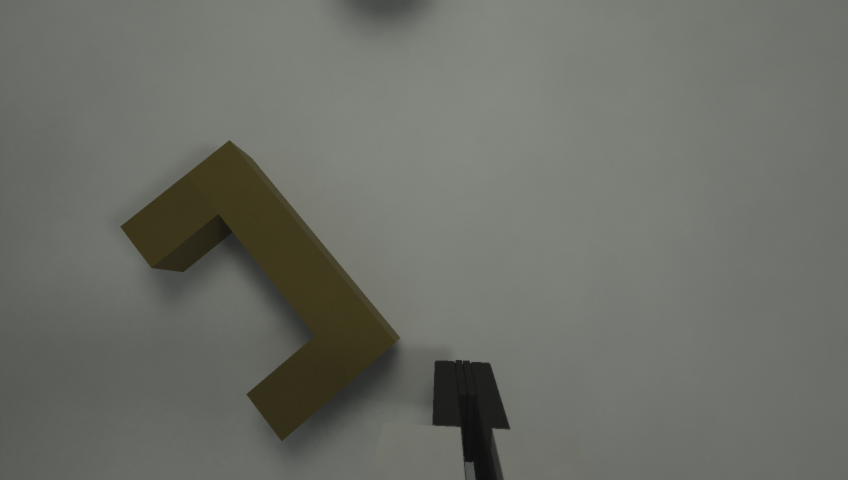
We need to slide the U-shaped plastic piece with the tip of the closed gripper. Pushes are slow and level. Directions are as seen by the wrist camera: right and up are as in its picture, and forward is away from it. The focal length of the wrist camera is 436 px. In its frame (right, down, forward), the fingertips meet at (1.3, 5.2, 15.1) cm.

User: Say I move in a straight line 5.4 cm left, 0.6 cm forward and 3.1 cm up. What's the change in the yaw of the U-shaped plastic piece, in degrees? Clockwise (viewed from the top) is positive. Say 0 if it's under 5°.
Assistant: 0

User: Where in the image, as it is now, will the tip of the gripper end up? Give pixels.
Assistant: (310, 298)

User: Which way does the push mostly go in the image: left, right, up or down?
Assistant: left

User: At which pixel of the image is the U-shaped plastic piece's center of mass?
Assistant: (276, 274)
